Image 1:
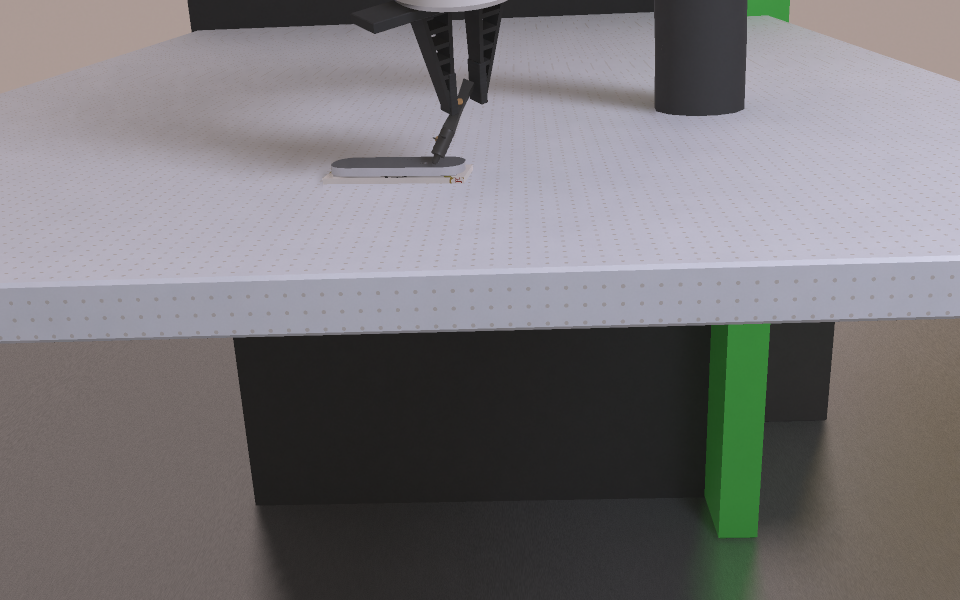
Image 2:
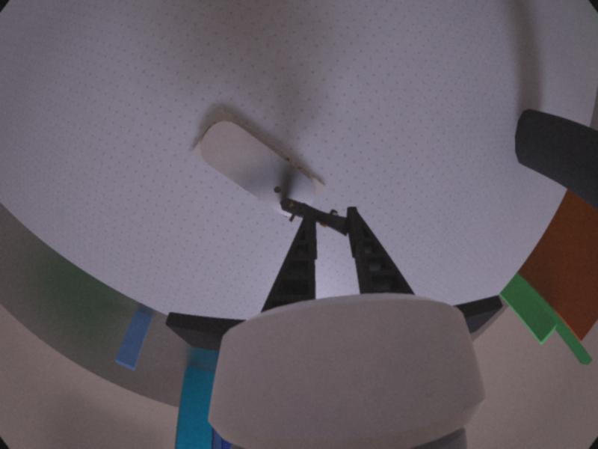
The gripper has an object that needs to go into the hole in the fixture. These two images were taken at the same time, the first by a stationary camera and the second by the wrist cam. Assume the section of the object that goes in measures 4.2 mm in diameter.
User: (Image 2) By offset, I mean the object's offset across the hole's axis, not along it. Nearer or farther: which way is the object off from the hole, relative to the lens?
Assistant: Farther
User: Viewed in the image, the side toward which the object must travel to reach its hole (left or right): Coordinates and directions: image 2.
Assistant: Left
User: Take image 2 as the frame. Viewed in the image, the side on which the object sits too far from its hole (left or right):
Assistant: Right
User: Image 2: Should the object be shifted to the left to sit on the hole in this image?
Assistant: Yes
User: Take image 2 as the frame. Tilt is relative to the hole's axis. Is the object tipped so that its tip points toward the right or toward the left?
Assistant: Its tip points toward the left.
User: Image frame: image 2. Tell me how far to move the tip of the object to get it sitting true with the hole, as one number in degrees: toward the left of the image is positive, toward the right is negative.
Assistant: -34°
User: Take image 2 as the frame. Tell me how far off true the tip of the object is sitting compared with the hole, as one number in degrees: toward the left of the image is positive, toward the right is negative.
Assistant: 34°
